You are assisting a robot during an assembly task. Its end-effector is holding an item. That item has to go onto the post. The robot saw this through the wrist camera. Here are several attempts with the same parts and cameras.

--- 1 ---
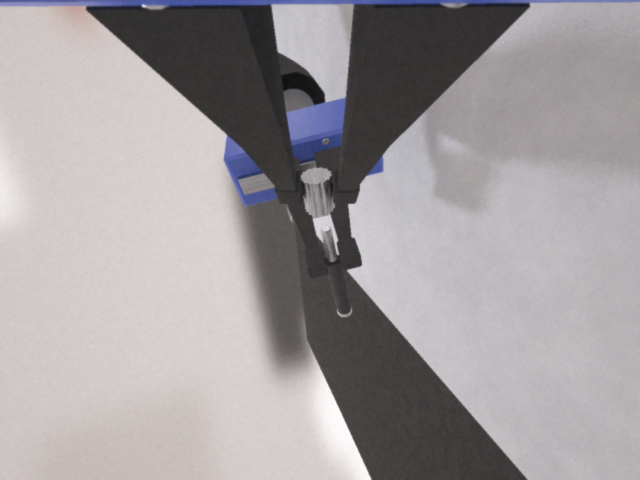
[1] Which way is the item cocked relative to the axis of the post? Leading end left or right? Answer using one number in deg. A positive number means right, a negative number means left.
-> -4
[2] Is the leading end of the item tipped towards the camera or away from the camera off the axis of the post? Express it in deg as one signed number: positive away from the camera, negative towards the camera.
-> 1
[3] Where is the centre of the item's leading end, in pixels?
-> x=320, y=207
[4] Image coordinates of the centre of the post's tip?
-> x=325, y=228
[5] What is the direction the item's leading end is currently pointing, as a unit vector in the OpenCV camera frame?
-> [0.12, 0.73, 0.67]

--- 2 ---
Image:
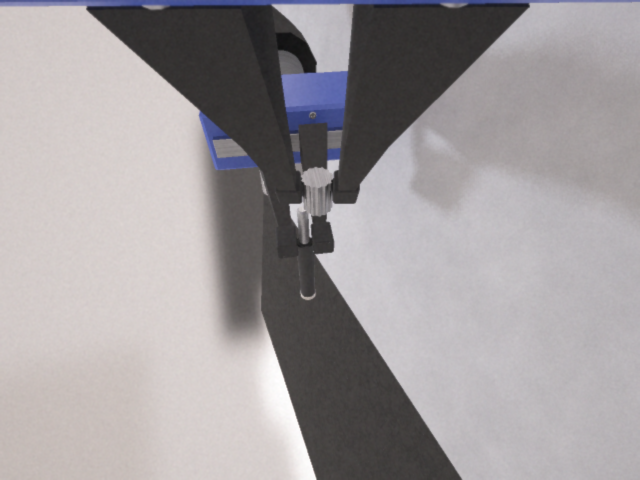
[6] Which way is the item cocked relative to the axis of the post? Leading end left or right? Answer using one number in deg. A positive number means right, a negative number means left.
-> 1
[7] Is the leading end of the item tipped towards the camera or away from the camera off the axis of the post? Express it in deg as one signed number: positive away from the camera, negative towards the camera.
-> 4
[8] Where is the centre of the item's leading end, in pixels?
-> x=318, y=205
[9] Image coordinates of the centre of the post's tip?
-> x=302, y=209
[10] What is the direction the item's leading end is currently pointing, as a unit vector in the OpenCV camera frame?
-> [0.02, 0.63, 0.77]

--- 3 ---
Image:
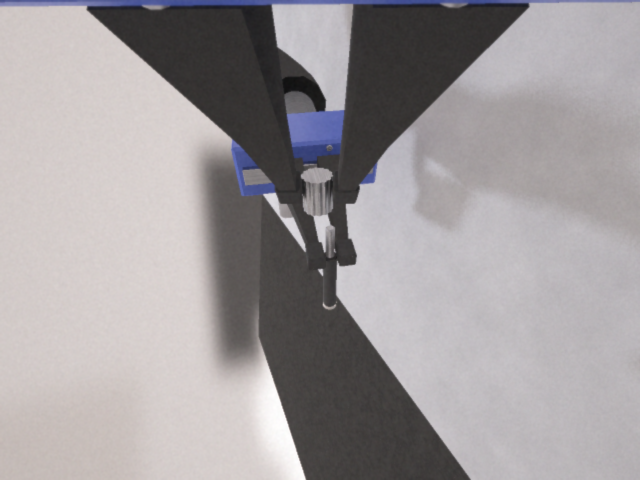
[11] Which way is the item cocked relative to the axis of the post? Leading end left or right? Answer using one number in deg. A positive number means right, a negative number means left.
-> 1
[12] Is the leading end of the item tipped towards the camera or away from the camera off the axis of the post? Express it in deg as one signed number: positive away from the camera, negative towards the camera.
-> -1
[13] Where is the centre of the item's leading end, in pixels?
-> x=318, y=207
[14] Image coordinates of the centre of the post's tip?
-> x=330, y=227
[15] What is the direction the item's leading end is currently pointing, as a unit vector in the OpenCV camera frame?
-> [0.03, 0.75, 0.66]

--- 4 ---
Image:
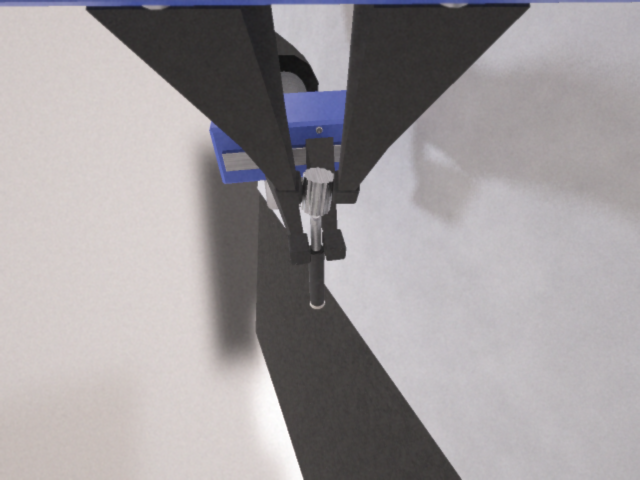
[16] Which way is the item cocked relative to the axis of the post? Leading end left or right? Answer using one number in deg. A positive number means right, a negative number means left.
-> -7
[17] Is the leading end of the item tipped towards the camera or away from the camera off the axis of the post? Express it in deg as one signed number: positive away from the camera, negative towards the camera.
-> -2
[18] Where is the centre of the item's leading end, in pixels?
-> x=315, y=207
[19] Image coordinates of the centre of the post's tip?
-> x=315, y=215
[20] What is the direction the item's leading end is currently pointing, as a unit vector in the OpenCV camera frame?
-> [-0.11, 0.76, 0.65]

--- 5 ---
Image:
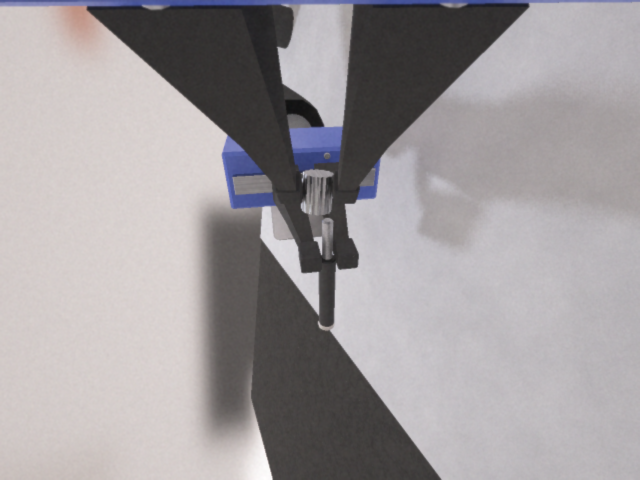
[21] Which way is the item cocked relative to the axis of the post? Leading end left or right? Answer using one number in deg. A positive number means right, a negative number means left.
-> -4
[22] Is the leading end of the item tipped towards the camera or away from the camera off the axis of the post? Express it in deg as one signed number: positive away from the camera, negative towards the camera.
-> -6
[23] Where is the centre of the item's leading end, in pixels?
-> x=316, y=209
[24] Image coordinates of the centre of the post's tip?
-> x=327, y=219
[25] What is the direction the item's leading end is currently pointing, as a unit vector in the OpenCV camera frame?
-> [-0.06, 0.90, 0.44]

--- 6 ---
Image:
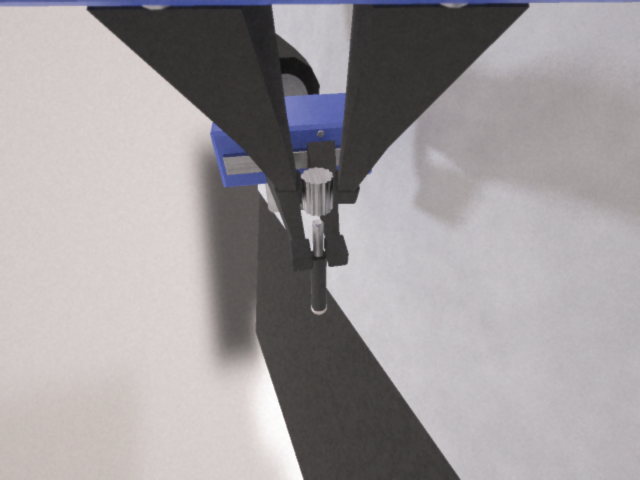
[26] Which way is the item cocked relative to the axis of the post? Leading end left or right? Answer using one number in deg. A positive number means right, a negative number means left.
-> 0
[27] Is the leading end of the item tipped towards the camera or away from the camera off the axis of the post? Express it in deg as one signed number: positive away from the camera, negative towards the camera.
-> 0
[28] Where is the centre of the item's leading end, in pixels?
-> x=317, y=207
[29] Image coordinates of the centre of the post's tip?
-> x=317, y=221
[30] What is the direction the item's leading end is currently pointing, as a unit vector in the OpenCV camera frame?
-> [0.01, 0.73, 0.68]

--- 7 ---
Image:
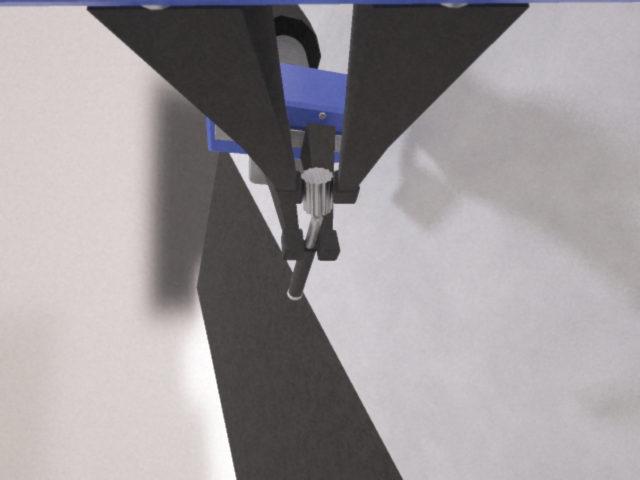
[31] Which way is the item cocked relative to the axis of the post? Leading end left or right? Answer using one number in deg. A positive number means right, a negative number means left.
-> 13
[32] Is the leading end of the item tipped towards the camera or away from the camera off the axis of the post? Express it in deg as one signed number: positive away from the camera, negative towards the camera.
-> -4
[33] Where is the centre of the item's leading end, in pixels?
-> x=317, y=207
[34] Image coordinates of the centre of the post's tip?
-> x=317, y=216
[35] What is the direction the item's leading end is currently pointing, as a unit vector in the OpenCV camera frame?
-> [0.01, 0.73, 0.68]
